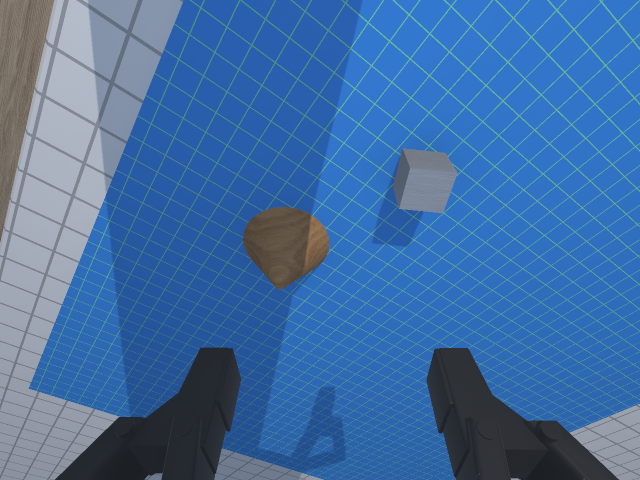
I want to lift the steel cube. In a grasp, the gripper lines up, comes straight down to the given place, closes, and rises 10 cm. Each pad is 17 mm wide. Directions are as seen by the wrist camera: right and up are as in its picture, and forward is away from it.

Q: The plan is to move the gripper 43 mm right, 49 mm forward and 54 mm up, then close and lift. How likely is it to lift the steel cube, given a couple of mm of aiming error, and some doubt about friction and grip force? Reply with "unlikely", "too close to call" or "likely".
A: too close to call
